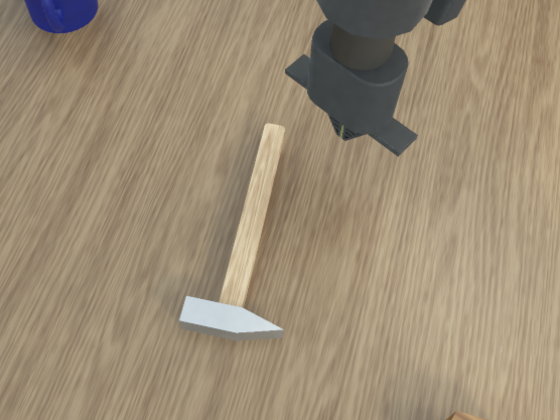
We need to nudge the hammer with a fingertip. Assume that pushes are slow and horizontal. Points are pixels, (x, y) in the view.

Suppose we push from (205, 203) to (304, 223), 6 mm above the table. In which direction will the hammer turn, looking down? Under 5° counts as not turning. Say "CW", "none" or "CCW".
CW
